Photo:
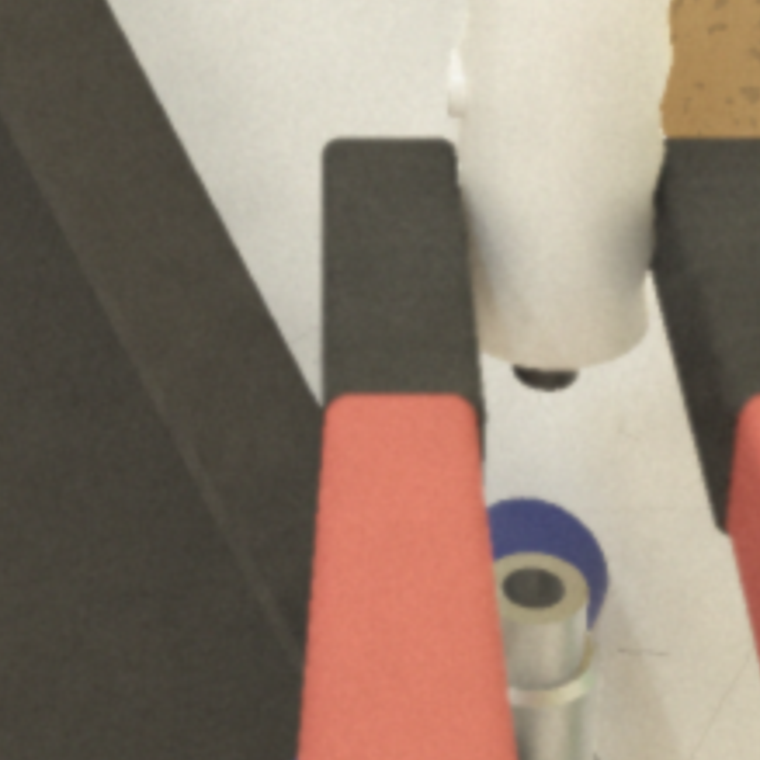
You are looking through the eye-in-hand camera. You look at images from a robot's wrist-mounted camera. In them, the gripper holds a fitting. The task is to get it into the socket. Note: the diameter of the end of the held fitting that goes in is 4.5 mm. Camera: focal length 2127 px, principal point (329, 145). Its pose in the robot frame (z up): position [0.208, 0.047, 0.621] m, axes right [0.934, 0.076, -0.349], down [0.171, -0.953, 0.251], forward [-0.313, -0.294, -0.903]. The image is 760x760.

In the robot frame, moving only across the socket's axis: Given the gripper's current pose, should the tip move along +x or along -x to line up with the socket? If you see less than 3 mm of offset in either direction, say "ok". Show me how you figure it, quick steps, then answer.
Move right ≈ 0.0 mm, along [0.97, 0.05, -0.23]
Move farther from the camera ≈ 5.4 mm, along [-0.24, 0.20, -0.95]
x: 0.0 × 0.97 + 5.4 × -0.24 = -1.3 mm
So: ok

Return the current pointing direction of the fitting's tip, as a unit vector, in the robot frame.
[0.00, -0.98, -0.21]

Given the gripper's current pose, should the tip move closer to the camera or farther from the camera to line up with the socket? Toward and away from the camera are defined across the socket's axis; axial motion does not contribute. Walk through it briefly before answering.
Tip at (545, 373), socket at (533, 588)
Gap along the axis ≈ 23.1 mm
Pushed straight in, it lands at (530, 637)
Its miss has a component of 49.1 px closer to the camera
Scale that way ≈ 9.04 px/mm
Offset = 49.1 / 9.04 = 5.4 mm
So: Farther

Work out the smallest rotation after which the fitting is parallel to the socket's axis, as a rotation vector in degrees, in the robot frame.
[0, 0, 0]

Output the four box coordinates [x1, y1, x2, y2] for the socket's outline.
[501, 567, 565, 609]

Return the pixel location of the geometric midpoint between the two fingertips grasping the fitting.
(551, 197)

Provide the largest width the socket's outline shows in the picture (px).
64 px

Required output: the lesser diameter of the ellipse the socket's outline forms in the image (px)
41 px

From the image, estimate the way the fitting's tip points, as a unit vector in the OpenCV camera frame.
[0.00, 0.88, 0.48]

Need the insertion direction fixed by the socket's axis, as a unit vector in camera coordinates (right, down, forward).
[0.00, 0.88, 0.48]

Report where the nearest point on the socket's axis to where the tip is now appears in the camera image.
(549, 328)

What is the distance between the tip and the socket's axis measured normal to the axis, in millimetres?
5.4 mm
